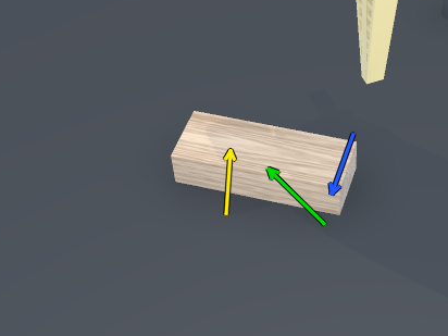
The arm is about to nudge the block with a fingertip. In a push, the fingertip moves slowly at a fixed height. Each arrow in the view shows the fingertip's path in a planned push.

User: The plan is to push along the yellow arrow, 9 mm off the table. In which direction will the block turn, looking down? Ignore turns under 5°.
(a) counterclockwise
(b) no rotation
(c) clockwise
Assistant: c
